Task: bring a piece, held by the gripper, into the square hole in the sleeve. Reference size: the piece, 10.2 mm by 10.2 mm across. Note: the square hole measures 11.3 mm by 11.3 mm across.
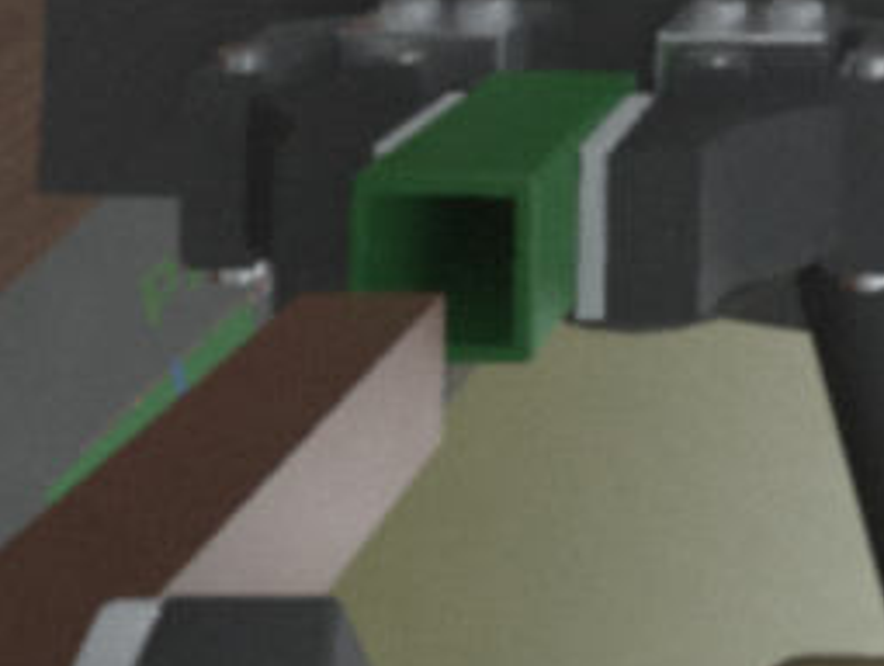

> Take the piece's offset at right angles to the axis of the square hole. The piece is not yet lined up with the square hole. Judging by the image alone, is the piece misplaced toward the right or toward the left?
Toward the left
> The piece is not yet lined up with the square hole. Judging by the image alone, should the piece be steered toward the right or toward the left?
Toward the right
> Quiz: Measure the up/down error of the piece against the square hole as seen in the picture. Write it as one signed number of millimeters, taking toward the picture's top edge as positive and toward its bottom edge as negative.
-3.8 mm
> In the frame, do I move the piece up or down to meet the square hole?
up
